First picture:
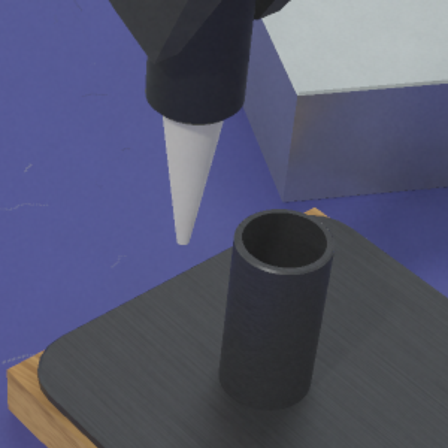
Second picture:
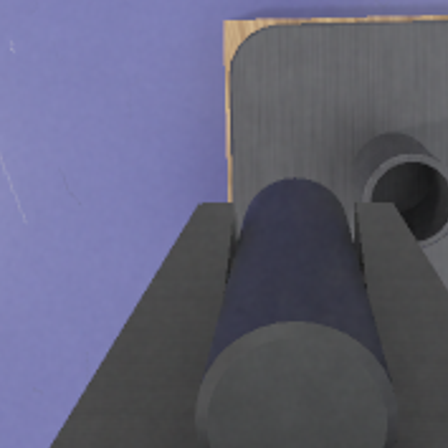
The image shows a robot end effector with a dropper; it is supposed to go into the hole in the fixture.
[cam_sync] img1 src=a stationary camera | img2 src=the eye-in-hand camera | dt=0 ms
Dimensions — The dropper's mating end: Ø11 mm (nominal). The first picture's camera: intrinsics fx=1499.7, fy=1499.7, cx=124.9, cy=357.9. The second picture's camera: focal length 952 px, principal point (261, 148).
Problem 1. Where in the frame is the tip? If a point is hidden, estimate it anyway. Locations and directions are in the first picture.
(183, 241)
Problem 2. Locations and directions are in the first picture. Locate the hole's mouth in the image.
(284, 239)
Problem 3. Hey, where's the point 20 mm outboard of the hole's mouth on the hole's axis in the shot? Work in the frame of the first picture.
(297, 153)
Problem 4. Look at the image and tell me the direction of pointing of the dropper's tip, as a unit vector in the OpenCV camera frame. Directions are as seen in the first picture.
[-0.04, 0.71, 0.71]
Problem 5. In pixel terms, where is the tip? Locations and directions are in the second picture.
(295, 193)
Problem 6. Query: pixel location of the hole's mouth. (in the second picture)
(412, 202)
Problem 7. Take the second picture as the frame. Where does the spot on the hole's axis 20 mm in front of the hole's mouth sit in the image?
(426, 223)
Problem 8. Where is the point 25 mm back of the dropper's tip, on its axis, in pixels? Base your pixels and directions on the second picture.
(295, 221)
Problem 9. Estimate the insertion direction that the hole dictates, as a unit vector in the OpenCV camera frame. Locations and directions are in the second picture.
[0.03, -0.13, 0.99]
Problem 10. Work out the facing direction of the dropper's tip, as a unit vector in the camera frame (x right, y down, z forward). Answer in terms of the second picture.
[0.03, -0.13, 0.99]
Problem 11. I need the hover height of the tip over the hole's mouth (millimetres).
8.7
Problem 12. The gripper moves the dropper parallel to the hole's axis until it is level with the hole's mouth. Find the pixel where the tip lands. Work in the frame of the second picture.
(295, 185)
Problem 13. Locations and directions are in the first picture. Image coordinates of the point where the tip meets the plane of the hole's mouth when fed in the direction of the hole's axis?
(180, 278)
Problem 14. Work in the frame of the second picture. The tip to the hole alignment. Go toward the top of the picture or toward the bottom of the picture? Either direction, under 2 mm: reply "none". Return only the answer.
down
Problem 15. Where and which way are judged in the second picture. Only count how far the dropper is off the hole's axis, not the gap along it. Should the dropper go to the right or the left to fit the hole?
It should go to the right.
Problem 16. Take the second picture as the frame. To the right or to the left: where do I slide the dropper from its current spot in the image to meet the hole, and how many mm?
To the right, 22.6 mm
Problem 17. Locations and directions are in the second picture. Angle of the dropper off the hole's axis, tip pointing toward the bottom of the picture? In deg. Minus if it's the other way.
0.0
